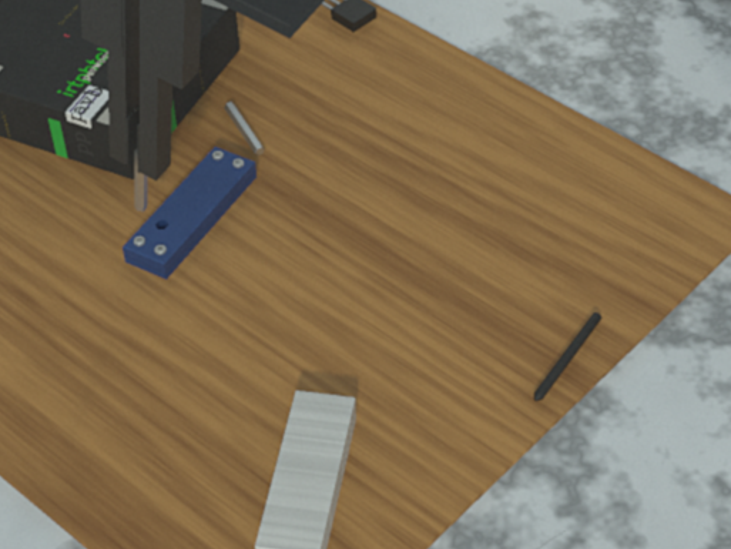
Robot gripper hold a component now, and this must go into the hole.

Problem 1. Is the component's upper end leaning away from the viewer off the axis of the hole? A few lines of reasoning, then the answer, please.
If it were straight, the component would be seen about 47° from end-on
It's seen about 39° from end-on
Its upper end leans 47 - 39 = 8° toward the viewer, so its bottom points away from the viewer
Answer: no
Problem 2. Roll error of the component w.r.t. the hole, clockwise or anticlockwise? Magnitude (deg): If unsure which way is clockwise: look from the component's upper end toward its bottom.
Unclear from this view: somewhere between 18° clockwise and 21° anticlockwise. I'd look again from closer, or from another side.
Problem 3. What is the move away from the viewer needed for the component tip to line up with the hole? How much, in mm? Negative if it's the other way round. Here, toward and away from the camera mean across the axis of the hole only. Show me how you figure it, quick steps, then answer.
Bottom at [140, 207], hole at [161, 224]
Gap along the axis ≈ 18.7 mm
Pushed straight in, it lands at [146, 239]
Its miss has a component of 11.5 px toward the viewer
Scale that way ≈ 1.64 px/mm
Offset = 11.5 / 1.64 = 7.0 mm
Answer: +7.0
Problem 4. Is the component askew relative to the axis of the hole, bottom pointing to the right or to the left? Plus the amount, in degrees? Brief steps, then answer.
Bottom at [140, 207]
20 mm back along its center line: [140, 176]
If it were straight, that would be at [134, 172]
The difference has a component of 5.7 px to the right
At about 2.47 px/mm, that's 5.7 / 2.47 = 2.3 mm
Its upper end leans asin(2.3 / 20) = 7° that way, so its bottom points to the left
Answer: 7° left
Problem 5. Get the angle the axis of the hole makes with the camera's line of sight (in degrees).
46
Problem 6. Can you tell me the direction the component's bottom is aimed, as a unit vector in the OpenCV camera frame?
[-0.12, 0.57, 0.81]
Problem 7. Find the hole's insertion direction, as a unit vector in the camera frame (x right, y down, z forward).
[0.02, 0.66, 0.75]
